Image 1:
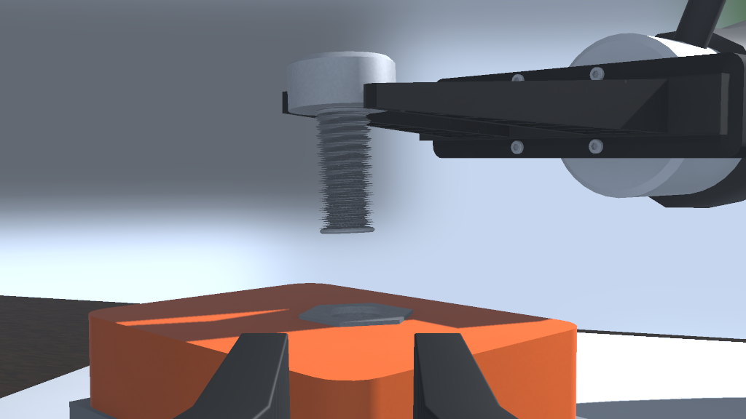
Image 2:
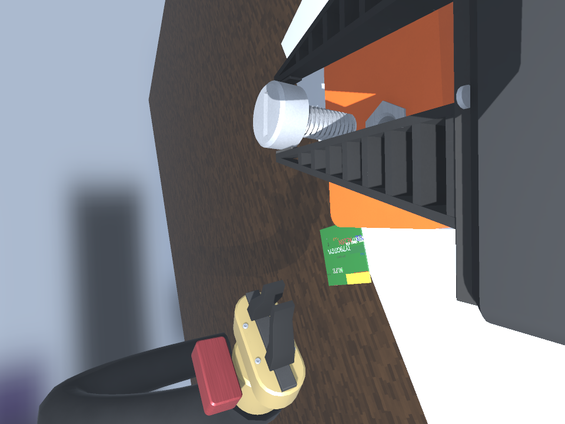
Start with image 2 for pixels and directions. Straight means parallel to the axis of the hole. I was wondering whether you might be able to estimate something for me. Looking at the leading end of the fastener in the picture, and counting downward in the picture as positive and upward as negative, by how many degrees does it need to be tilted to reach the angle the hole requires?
-4°
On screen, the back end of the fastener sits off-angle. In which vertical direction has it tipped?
Up
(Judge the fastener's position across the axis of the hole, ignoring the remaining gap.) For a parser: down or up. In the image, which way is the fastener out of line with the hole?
down
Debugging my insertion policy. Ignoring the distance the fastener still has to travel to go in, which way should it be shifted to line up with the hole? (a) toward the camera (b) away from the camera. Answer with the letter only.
a
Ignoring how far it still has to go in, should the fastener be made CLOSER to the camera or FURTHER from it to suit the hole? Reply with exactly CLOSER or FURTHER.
CLOSER
